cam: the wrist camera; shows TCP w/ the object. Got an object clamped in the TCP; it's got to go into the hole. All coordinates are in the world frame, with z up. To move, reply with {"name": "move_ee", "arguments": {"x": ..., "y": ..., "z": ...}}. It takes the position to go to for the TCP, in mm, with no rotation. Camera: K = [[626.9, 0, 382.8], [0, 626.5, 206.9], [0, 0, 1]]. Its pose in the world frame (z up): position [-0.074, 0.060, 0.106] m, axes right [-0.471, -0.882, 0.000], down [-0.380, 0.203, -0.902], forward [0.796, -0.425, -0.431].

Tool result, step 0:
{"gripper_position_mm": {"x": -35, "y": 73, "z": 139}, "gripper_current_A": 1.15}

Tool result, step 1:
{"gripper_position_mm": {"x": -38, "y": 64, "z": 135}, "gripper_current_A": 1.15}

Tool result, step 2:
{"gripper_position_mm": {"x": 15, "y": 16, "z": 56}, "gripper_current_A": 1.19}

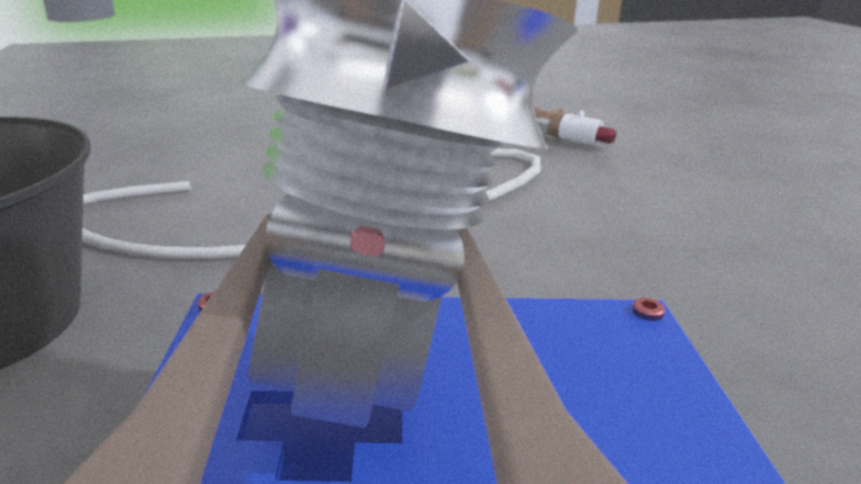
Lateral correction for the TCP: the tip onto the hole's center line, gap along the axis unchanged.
{"name": "move_ee", "arguments": {"x": 16, "y": 18, "z": 56}}
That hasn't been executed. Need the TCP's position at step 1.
{"x": -38, "y": 64, "z": 135}
